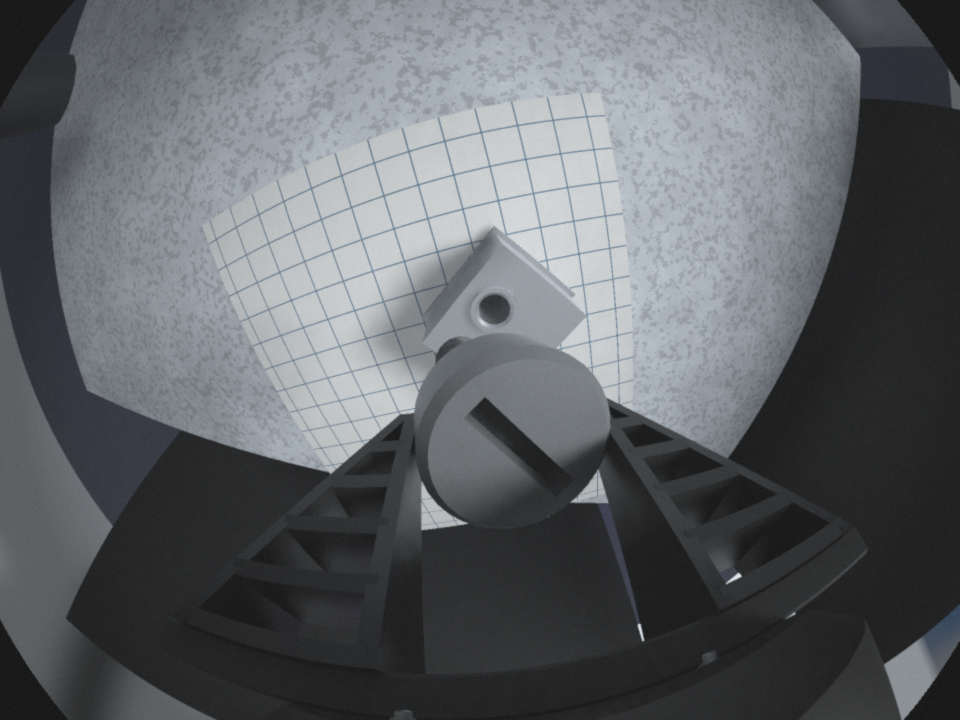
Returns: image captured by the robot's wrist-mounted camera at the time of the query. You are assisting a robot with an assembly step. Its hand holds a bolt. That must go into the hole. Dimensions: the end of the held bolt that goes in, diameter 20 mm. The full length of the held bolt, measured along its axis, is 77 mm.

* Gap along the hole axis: 83.4 mm
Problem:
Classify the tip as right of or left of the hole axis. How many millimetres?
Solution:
19.0 mm left
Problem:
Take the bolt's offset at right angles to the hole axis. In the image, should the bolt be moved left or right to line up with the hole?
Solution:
Right
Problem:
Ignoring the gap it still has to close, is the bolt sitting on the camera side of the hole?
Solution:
Yes
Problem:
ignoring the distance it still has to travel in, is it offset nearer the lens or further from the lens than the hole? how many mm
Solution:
nearer the lens, 13.0 mm
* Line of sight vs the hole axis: 21°
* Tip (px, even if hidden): [460, 360]
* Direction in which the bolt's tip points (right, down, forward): [-0.22, -0.22, 0.95]
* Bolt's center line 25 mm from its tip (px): [471, 377]
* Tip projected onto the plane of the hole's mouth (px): [461, 294]
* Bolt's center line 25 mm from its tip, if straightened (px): [459, 398]
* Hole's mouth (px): [494, 310]
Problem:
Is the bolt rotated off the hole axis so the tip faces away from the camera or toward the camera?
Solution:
Away
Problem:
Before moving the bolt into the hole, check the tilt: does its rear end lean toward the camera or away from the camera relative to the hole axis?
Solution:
Toward
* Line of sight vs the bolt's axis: 15°
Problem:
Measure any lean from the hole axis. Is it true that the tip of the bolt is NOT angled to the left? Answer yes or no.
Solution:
no
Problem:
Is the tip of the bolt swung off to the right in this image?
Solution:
No.
